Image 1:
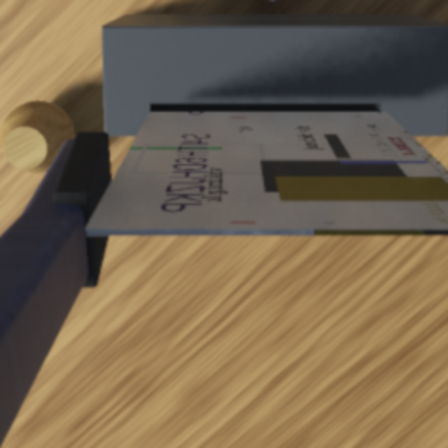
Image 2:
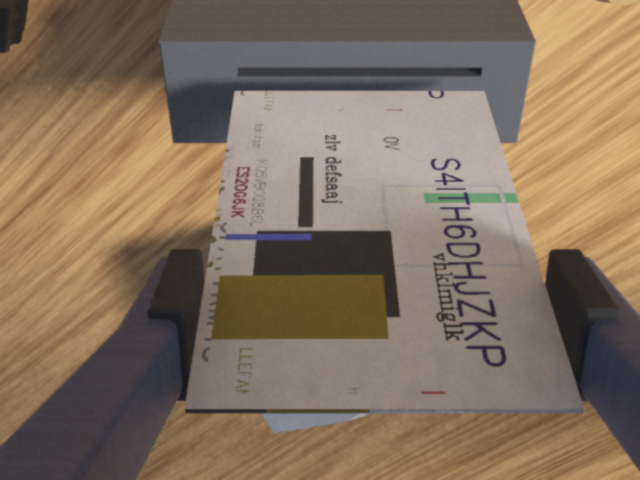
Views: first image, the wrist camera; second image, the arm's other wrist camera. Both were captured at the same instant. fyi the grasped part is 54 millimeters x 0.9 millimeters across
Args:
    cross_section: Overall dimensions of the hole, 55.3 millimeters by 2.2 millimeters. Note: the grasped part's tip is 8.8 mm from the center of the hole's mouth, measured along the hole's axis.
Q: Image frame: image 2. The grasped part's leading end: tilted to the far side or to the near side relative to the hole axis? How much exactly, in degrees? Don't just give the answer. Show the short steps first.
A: If it were straight, the grasped part would be seen about 30° from end-on
It's seen about 30° from end-on
Its back end leans 30 - 30 = 0°
Final answer: 0°
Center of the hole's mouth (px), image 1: (265, 107)
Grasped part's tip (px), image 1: (268, 113)
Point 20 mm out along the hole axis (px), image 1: (269, 123)
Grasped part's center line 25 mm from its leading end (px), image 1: (273, 135)
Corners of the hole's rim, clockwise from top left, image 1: (150, 103), (380, 103), (380, 112), (150, 112)
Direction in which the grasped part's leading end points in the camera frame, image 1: [0.00, -0.19, 0.98]
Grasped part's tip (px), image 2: (359, 92)
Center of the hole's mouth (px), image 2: (359, 71)
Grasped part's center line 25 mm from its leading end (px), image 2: (364, 157)
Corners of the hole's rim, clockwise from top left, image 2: (237, 67), (481, 67), (480, 76), (237, 76)
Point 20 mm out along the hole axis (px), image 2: (362, 118)
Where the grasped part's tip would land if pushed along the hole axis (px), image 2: (358, 72)
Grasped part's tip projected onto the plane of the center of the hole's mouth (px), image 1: (266, 107)

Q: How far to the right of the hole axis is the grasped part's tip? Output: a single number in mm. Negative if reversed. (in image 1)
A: 0.3

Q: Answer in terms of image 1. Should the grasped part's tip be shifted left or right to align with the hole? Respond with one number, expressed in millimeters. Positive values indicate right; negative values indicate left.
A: -0.3

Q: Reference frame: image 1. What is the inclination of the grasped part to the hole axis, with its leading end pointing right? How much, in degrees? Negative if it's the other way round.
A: 0
